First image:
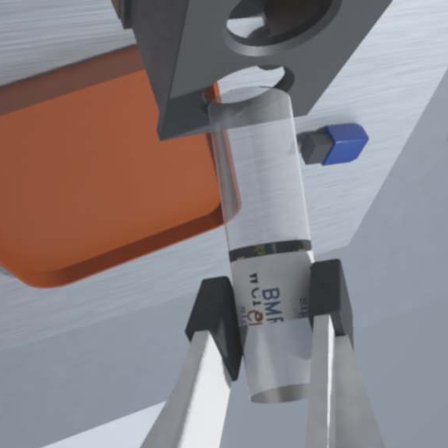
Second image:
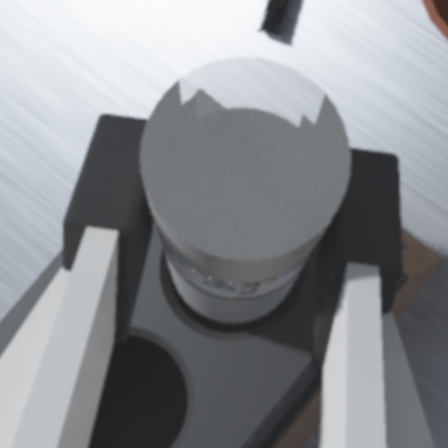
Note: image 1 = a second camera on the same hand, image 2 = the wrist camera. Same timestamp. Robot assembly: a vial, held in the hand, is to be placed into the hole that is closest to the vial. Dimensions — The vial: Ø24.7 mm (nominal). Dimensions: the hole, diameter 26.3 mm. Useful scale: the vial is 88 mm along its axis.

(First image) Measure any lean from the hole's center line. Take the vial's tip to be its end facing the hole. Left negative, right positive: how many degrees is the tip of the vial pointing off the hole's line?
10°

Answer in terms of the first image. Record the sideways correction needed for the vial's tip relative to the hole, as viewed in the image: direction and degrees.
Left, 10°

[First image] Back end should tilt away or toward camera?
toward

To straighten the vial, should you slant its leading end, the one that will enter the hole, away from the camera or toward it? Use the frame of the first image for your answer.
away

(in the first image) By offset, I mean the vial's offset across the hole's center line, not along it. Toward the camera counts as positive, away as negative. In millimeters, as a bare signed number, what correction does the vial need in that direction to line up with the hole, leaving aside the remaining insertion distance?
1

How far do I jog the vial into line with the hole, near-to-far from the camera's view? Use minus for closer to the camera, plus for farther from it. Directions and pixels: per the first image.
-1 mm
